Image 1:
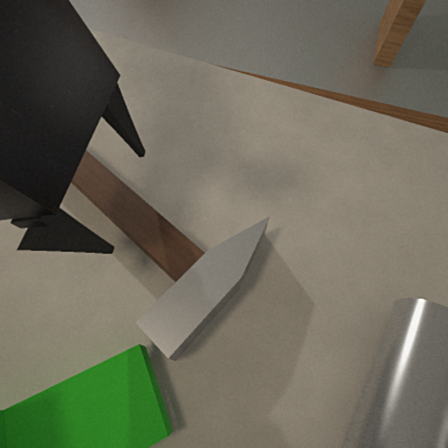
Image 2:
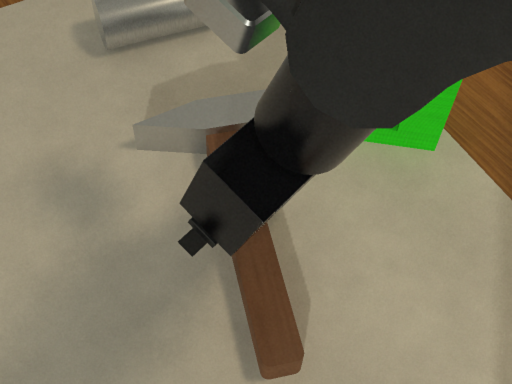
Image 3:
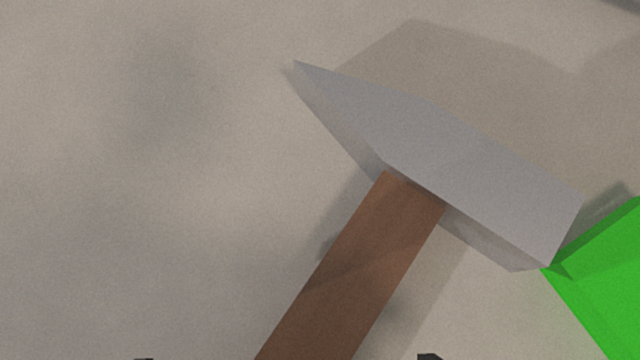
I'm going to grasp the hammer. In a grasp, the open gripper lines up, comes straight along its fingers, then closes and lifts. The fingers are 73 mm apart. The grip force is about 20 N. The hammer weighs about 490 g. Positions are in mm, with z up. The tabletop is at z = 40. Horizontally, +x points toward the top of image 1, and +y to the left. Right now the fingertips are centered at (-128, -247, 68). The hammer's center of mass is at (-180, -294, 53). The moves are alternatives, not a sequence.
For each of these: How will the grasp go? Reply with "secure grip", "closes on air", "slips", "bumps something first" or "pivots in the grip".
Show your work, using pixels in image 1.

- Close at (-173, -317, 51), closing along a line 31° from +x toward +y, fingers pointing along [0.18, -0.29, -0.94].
Open fingertips: (205, 229) and (265, 321)
Their height above the table: 11 mm
Way in: clear.
The fingers overlap it by 17 mm from their tips.
Width at the pads: 27 mm
Once gripped, the pads press on it about 10° from head-on.
Weight: about 490 g
Center of mass: (196, 279)
The pads can hold that.
Answer: secure grip

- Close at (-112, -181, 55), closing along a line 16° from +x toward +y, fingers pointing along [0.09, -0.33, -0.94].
Open fingertips: (47, 154) and (46, 232)
Their height above the table: 15 mm
Way in: a finger hits the hammer at (40, 148).
Answer: bumps something first

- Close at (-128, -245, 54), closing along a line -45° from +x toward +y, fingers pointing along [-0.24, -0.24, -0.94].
Open fingertips: (85, 242) and (170, 181)
Their height above the table: 14 mm
Way in: clear.
The fingers overlap it by 7 mm from their tips.
Width at the pads: 23 mm
Once gripped, the pads press on it head-on.
Weight: about 490 g
Center of mass: (196, 279)
That's more twist than the pads can resist.
Answer: pivots in the grip

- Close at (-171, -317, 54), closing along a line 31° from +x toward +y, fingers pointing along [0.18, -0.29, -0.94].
Open fingertips: (204, 224) and (264, 317)
Their height above the table: 14 mm
Way in: clear.
The fingers overlap it by 14 mm from their tips.
Width at the pads: 26 mm
Once gripped, the pads press on it about 10° from head-on.
Weight: about 490 g
Center of mass: (196, 279)
The pads can hold that.
Answer: secure grip
